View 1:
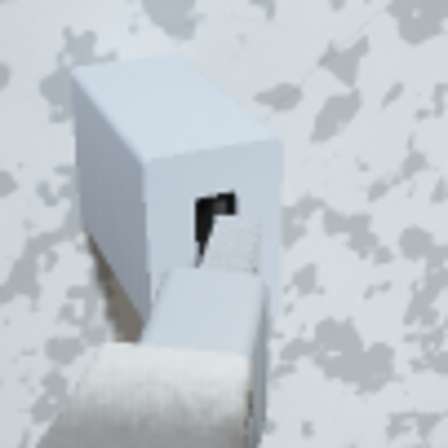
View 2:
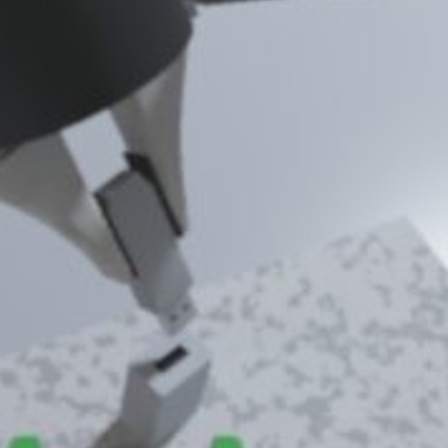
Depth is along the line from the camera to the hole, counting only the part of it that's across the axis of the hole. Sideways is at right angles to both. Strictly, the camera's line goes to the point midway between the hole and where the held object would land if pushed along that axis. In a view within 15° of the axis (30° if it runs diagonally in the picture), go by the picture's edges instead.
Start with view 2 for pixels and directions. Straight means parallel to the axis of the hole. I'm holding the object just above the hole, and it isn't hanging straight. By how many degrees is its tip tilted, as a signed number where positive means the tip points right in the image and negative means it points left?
30.6°
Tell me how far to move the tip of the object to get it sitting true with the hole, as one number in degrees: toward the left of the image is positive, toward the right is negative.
30.6°
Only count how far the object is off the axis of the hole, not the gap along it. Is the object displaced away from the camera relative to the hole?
Yes
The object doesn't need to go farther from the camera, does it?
No, it doesn't.
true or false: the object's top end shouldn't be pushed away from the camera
true
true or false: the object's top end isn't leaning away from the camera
false
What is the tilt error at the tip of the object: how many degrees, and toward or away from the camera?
13.1° toward the camera
